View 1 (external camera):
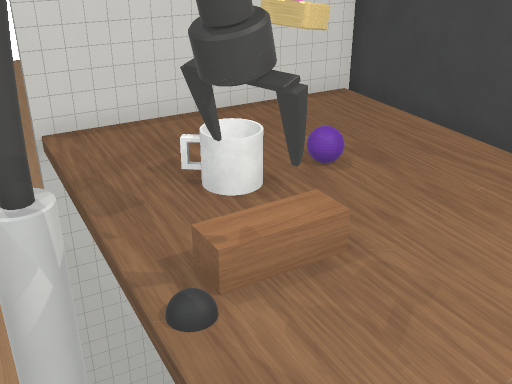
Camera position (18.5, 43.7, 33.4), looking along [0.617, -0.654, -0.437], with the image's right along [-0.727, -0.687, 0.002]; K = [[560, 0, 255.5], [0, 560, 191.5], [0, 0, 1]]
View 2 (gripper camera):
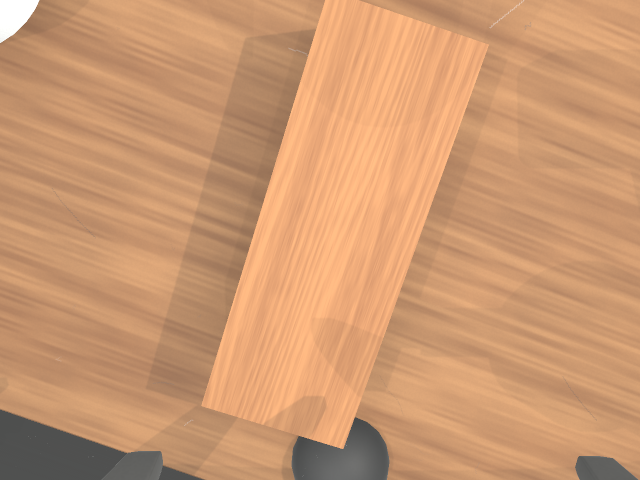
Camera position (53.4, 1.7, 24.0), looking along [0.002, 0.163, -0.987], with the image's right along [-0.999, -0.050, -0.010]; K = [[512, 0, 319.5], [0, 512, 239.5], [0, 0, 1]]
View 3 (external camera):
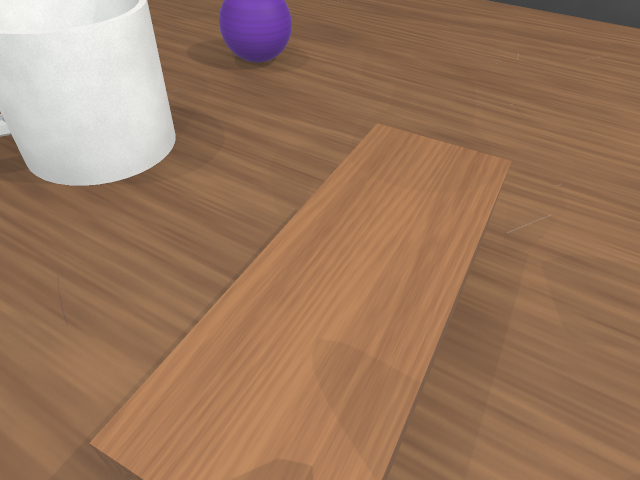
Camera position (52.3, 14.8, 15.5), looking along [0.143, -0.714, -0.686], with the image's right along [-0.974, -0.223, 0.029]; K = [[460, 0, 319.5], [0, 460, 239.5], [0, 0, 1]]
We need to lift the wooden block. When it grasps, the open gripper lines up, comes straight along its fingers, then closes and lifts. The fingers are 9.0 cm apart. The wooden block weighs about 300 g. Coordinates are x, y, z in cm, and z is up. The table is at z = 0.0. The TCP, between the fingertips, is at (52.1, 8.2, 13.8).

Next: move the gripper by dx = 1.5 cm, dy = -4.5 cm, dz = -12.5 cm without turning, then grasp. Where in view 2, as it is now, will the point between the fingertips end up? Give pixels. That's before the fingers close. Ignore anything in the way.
(317, 200)

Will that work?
Yes

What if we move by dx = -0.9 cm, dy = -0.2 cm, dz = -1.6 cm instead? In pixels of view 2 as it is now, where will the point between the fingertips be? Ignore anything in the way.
(401, 417)

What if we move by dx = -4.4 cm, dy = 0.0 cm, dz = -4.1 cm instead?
(507, 386)

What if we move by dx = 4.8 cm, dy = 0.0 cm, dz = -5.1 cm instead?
(202, 357)

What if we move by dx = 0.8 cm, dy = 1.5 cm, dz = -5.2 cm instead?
(327, 406)

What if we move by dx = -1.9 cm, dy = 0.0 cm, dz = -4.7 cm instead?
(417, 373)

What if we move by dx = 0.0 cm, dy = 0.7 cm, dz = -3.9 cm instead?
(356, 405)

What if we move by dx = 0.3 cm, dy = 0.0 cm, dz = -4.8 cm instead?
(347, 368)
